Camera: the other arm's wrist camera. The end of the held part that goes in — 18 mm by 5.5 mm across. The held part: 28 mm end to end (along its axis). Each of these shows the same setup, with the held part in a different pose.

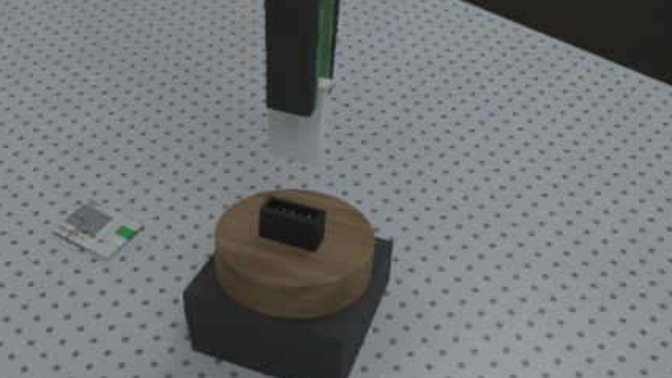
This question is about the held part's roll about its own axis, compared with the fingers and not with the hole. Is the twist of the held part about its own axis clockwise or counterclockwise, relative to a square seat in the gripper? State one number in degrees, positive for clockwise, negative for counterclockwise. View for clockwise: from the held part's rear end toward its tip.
0.0
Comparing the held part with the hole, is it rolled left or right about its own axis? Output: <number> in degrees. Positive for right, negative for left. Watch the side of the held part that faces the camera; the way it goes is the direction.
0.0
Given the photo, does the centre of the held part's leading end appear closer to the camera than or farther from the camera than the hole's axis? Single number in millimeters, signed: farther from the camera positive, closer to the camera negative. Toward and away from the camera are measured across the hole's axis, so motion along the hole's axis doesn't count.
0.0
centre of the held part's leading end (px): [295, 156]
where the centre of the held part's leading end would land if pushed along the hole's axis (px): [292, 209]

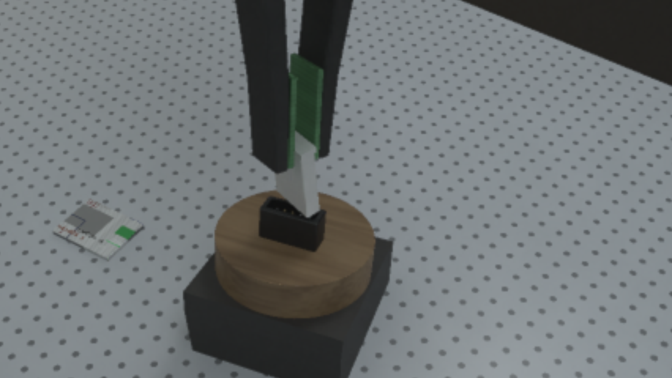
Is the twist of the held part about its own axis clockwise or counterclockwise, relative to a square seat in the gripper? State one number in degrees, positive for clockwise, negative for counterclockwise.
-0.3
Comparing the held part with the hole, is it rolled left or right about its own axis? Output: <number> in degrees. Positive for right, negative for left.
-32.0
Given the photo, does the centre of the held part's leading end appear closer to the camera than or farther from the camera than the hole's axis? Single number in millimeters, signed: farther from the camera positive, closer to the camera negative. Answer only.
1.1
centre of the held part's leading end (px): [298, 200]
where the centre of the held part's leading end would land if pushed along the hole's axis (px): [297, 207]

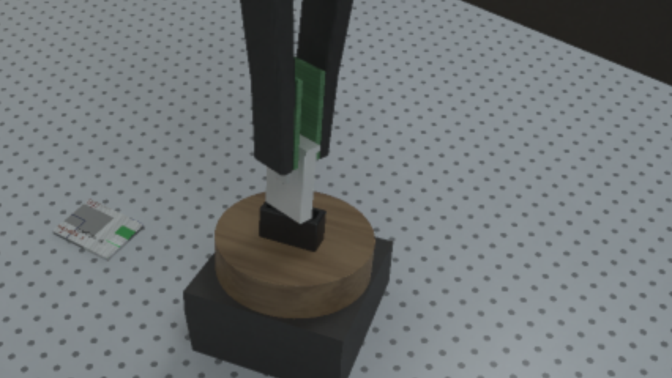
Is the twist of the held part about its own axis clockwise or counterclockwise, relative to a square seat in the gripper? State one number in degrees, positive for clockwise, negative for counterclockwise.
0.0
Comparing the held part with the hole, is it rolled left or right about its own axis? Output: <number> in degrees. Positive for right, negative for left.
-25.4
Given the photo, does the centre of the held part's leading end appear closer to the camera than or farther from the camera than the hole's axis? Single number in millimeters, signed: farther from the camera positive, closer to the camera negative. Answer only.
-1.3
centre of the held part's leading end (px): [288, 210]
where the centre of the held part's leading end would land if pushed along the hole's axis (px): [288, 211]

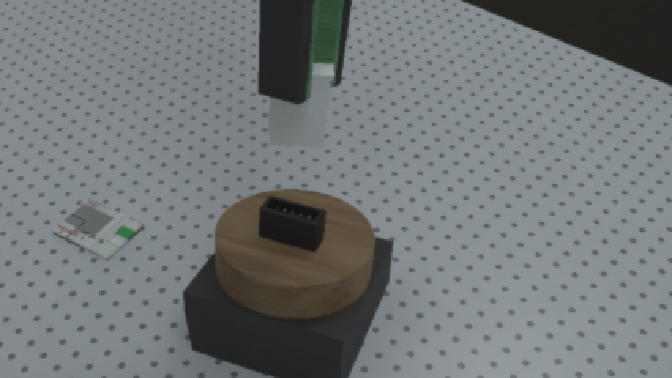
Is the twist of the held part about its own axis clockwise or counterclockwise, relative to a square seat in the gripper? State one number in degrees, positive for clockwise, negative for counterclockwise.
-32.8
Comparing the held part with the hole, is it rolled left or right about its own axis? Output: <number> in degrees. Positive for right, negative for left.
22.0
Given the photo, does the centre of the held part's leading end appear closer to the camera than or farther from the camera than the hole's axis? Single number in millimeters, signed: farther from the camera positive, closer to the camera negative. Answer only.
0.1
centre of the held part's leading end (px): [296, 141]
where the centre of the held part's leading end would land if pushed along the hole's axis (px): [292, 209]

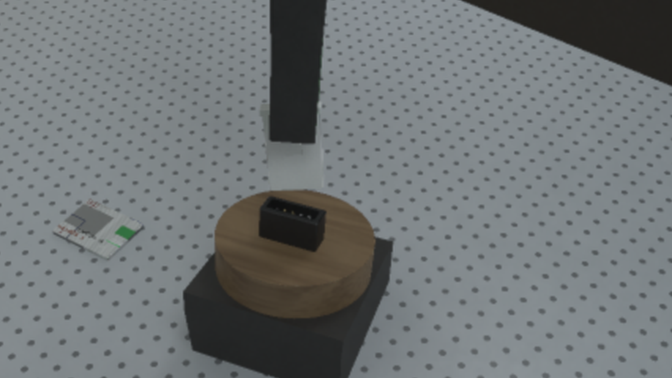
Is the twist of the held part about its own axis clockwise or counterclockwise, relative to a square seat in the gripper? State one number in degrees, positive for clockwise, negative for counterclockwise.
-0.4
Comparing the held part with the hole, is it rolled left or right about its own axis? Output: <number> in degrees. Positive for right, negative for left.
17.8
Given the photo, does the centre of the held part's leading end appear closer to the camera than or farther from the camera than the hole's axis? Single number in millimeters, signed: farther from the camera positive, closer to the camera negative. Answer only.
-2.2
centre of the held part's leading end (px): [297, 186]
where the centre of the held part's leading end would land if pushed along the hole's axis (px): [295, 213]

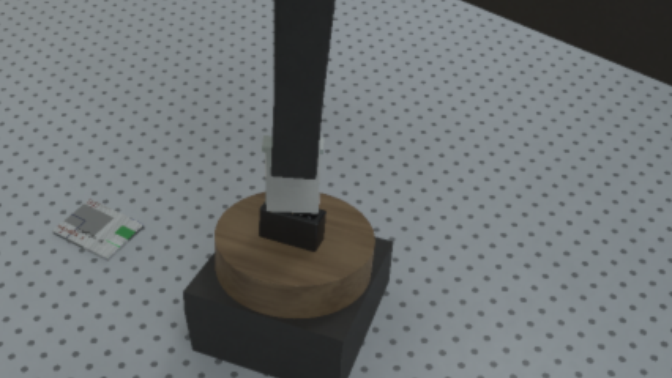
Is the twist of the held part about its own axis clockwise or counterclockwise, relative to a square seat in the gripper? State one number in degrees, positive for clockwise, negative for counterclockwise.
0.1
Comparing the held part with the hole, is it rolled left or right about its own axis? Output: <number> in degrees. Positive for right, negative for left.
19.3
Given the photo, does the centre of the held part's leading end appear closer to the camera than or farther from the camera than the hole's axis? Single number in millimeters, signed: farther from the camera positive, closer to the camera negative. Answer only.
0.0
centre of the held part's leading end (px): [292, 207]
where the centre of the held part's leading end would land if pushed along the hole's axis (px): [292, 209]

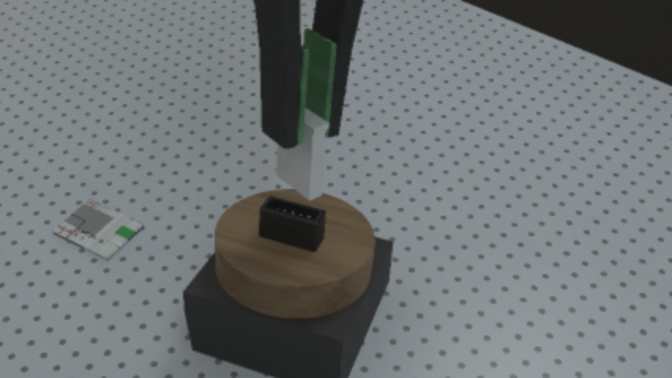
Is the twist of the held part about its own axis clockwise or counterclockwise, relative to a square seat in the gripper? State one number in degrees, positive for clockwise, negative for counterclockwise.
-5.7
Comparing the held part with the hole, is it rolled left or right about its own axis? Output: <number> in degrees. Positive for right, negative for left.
-29.0
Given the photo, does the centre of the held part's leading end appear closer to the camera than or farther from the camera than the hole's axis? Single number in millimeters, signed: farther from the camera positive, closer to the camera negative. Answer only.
0.3
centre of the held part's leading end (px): [299, 185]
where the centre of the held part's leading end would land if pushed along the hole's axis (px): [297, 208]

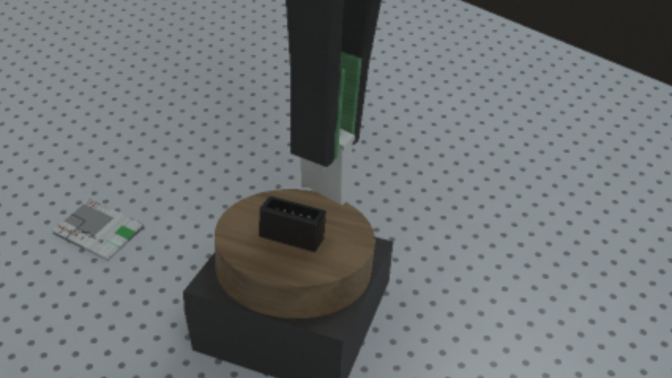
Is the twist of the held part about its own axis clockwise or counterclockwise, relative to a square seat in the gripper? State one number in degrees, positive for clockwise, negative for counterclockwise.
4.6
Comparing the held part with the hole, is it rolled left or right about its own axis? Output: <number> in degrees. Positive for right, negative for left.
-16.0
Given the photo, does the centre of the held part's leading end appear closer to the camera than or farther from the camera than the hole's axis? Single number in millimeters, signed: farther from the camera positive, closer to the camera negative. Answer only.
8.1
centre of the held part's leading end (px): [325, 190]
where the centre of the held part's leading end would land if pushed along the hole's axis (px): [325, 197]
